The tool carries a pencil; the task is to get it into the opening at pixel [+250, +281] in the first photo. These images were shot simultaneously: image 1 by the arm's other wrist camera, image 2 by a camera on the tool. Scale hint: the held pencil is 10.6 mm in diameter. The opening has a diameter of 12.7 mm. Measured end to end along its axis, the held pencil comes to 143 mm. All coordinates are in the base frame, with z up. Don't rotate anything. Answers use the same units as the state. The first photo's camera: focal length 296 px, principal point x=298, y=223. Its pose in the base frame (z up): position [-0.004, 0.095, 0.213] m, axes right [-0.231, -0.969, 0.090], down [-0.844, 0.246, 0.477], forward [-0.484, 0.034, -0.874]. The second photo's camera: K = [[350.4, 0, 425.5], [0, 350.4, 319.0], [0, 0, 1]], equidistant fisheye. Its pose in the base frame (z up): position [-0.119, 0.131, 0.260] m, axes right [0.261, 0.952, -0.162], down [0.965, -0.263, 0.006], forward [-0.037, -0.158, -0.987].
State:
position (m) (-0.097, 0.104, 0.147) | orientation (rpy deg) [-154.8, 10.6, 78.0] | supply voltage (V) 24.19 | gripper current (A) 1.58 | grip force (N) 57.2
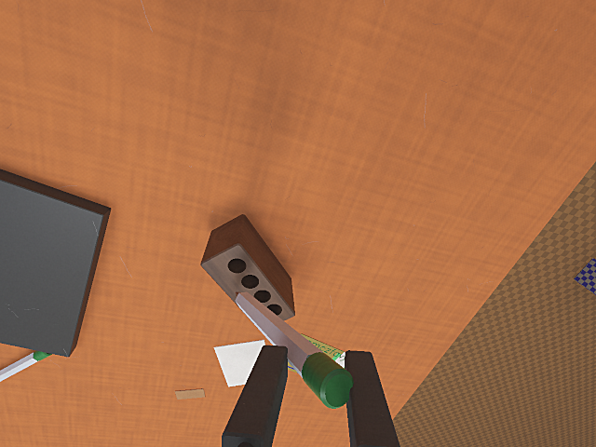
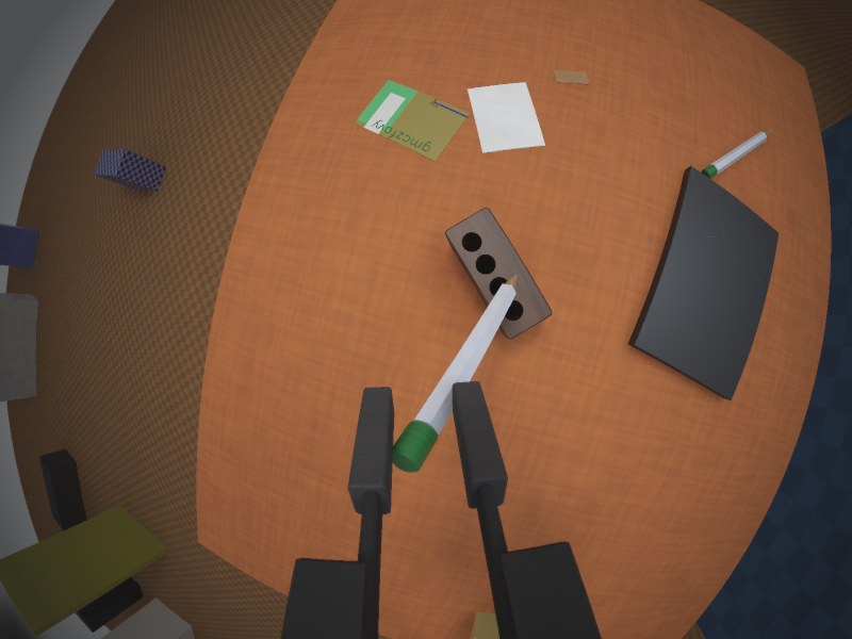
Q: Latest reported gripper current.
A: 1.58 A
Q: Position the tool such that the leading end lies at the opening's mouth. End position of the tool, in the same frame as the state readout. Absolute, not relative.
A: (-0.093, 0.093, 0.143)
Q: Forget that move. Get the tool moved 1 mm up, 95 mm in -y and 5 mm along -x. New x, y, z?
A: (-0.102, 0.009, 0.148)
